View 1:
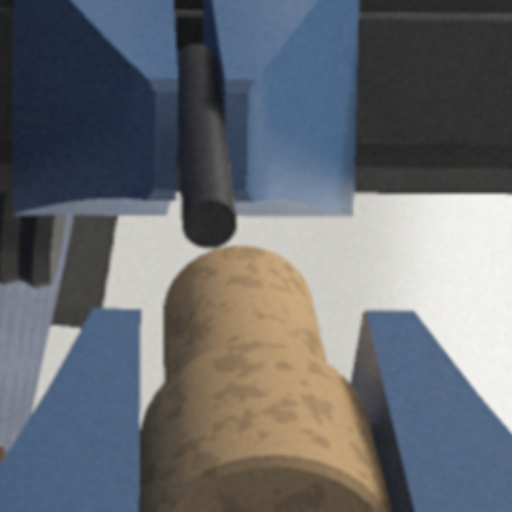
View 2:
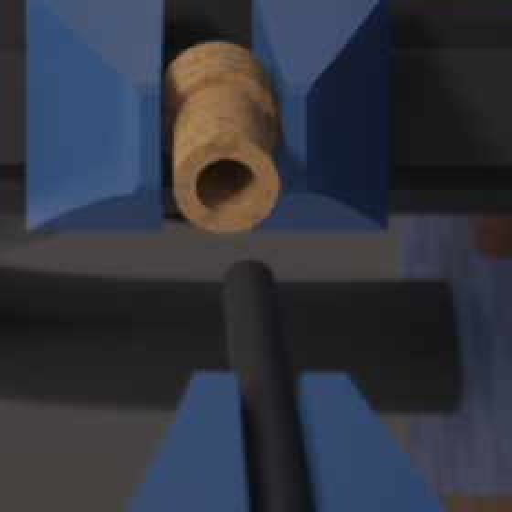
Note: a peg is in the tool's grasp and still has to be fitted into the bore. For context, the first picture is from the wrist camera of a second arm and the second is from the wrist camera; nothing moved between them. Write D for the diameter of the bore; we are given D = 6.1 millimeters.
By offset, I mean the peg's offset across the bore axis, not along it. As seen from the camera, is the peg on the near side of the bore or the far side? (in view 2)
far
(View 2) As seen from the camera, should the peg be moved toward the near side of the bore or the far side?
near
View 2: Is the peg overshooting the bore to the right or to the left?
right
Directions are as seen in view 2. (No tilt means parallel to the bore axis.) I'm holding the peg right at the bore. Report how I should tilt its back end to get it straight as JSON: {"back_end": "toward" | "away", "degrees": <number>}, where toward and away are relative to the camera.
{"back_end": "away", "degrees": 2.1}
